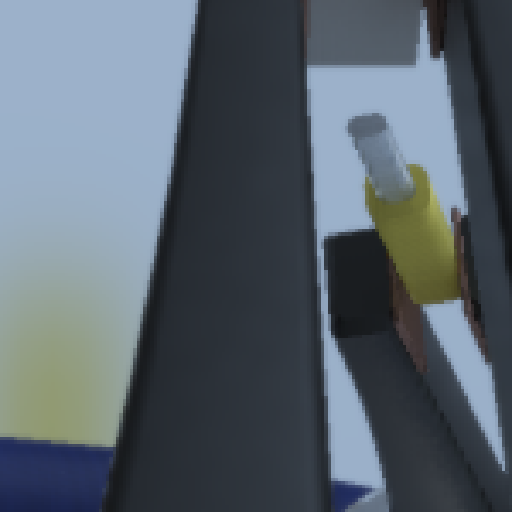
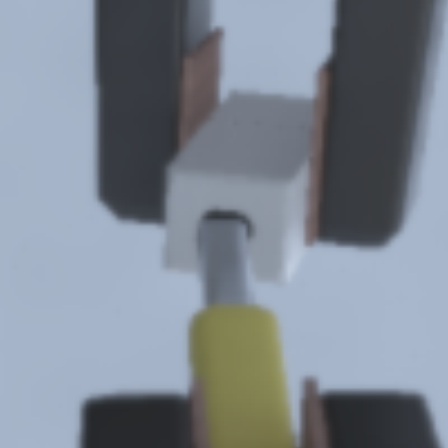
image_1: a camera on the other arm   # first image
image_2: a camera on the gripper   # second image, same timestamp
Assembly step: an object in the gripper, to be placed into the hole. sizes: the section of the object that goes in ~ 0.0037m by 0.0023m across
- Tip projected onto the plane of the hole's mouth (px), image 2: (244, 197)
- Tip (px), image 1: (366, 125)
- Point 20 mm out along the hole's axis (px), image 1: (344, 190)
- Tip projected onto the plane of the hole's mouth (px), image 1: (372, 56)
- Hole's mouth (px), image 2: (226, 227)
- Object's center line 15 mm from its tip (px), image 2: (234, 352)
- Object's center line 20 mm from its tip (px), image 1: (410, 221)
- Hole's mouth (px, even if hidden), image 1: (355, 35)

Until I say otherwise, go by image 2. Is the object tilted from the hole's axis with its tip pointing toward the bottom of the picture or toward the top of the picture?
Up

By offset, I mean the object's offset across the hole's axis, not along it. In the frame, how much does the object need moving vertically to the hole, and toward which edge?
2.6 mm, toward the bottom edge
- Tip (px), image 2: (220, 231)

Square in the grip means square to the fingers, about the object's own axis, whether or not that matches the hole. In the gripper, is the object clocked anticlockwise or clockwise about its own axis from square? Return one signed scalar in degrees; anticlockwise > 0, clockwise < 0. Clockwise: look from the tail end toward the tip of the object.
0.0
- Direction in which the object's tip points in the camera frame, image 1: [-0.28, -0.56, -0.78]
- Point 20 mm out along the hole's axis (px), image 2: (165, 316)
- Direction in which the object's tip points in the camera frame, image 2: [0.00, -0.62, 0.79]
